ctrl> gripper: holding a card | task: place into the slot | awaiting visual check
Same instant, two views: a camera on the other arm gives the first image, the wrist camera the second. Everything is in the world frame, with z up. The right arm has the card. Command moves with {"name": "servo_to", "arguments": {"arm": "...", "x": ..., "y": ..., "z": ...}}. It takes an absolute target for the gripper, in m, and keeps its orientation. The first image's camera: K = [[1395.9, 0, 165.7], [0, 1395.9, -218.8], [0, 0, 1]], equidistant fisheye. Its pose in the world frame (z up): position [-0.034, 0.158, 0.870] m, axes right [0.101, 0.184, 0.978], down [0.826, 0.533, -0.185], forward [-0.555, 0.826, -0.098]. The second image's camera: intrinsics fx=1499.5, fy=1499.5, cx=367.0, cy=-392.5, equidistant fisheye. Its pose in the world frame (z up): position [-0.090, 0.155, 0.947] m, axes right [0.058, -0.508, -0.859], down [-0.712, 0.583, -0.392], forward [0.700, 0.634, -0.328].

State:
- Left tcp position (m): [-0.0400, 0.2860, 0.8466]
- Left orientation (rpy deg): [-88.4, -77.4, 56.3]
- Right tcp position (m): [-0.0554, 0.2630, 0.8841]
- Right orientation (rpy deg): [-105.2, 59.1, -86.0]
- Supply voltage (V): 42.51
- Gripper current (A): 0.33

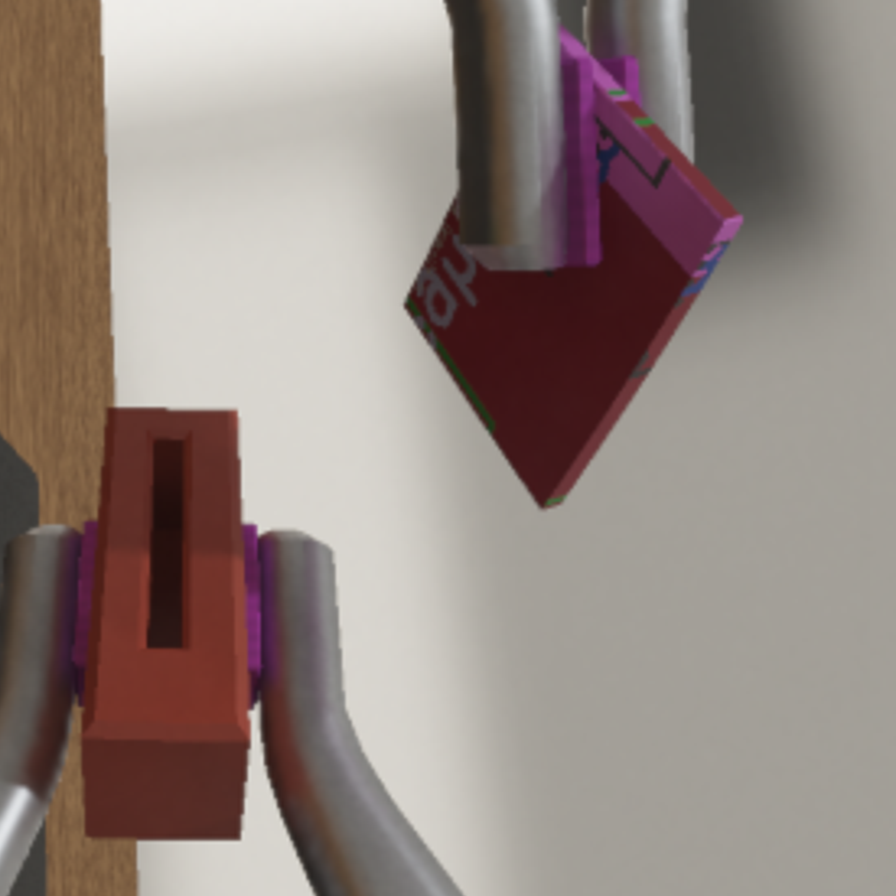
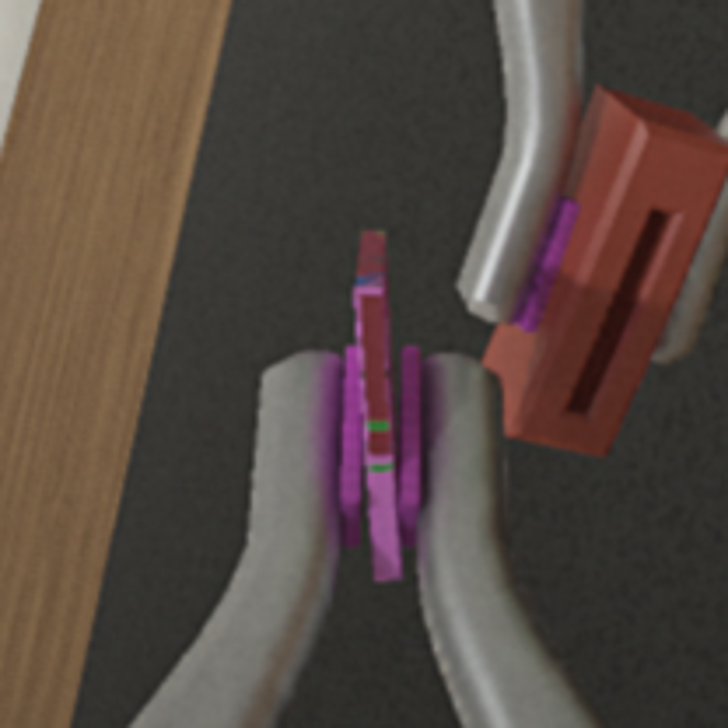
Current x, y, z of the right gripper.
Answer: [-0.0554, 0.2630, 0.8841]

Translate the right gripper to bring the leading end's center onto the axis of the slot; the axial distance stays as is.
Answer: {"name": "servo_to", "arguments": {"arm": "right", "x": -0.0530, "y": 0.2536, "z": 0.8591}}
